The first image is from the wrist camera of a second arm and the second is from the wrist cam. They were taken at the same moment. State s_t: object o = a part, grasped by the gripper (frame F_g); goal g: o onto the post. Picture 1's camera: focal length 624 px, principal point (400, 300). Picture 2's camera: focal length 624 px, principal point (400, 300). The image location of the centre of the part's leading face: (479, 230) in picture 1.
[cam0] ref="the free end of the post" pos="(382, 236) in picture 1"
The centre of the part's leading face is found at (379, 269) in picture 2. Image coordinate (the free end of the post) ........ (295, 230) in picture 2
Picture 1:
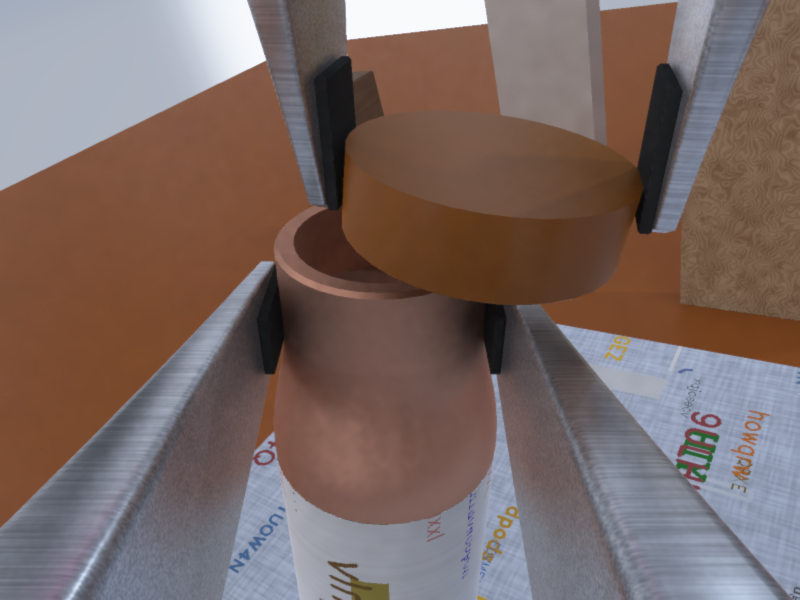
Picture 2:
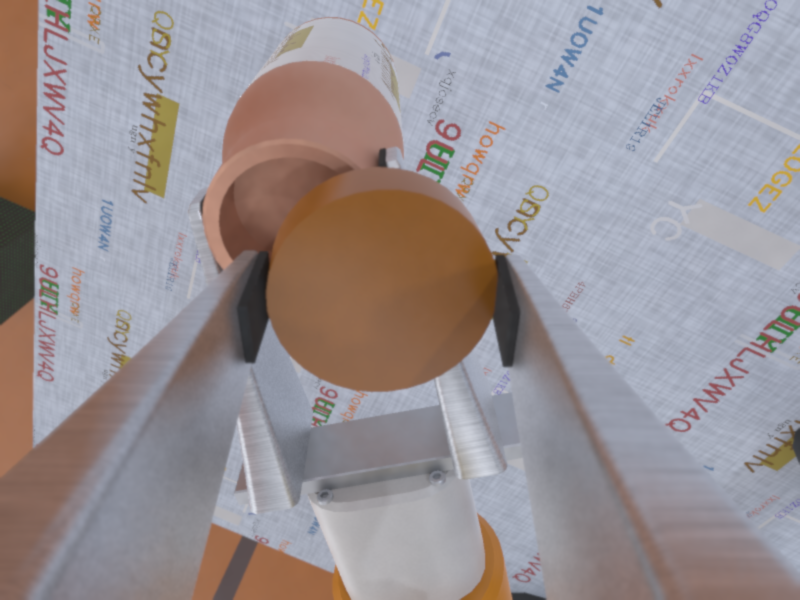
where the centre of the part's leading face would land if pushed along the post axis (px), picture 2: (379, 255)
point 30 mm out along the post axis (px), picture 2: (276, 301)
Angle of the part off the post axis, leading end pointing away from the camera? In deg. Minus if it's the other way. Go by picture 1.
-2
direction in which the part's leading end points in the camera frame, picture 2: [-0.11, -0.49, 0.86]
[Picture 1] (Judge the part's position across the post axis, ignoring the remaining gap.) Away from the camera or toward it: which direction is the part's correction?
Away from the camera.
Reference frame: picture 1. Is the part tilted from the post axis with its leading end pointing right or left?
left
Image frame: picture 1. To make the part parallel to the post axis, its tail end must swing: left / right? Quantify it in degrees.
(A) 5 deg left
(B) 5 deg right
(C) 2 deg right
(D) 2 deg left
A
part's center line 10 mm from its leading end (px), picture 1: (488, 175)
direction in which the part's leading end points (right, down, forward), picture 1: [-0.09, 0.84, 0.54]
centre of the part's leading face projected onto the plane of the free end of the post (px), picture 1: (476, 263)
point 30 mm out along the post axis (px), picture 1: (379, 74)
